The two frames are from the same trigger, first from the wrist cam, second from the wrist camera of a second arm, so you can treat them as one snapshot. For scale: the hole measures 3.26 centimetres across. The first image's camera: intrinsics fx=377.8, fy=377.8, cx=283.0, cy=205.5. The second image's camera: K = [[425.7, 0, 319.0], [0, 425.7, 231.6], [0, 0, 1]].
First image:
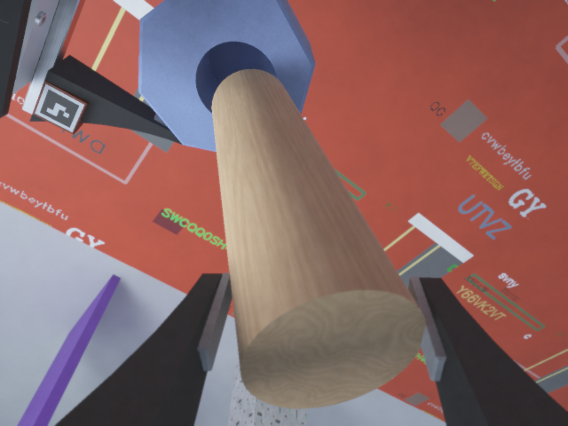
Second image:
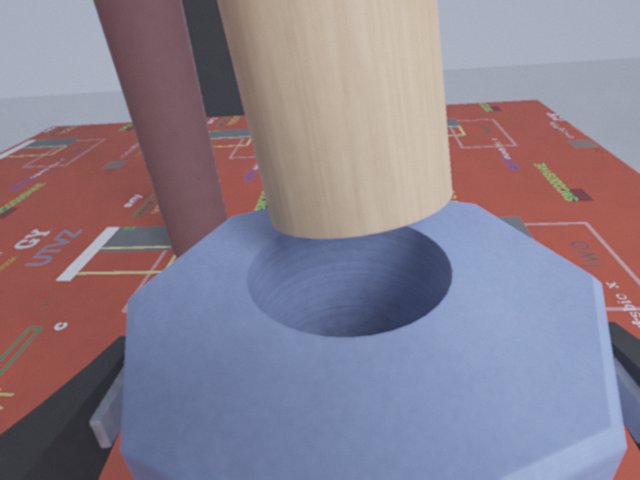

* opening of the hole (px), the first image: (236, 84)
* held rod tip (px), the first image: (251, 108)
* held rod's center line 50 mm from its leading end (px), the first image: (272, 171)
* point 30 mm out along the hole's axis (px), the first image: (228, 114)
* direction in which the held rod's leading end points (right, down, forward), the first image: [-0.19, -0.57, 0.80]
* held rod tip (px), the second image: (358, 201)
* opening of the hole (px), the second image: (347, 265)
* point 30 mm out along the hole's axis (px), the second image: (336, 69)
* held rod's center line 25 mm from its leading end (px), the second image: (333, 45)
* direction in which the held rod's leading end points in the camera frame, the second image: [0.19, 0.92, 0.35]
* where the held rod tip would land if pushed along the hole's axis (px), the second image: (359, 236)
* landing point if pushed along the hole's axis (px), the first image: (252, 102)
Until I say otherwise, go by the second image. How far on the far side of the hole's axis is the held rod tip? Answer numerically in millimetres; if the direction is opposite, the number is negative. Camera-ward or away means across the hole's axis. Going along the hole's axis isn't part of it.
9
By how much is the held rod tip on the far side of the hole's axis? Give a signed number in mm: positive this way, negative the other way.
9
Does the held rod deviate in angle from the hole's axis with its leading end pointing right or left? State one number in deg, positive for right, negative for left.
7
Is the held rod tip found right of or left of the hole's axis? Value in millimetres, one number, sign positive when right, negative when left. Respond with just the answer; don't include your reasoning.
2
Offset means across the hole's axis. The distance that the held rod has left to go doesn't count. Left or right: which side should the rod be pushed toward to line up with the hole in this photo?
left
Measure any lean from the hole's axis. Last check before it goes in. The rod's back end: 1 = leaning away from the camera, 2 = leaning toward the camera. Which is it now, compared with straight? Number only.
1
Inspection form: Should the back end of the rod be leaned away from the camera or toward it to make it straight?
The back end should be leaned 8° toward the camera.
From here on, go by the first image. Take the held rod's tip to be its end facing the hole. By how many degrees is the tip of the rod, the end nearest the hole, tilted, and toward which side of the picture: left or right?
10° to the left
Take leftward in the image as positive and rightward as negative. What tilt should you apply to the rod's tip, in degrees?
-10°
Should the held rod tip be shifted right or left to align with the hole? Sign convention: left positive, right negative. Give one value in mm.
8
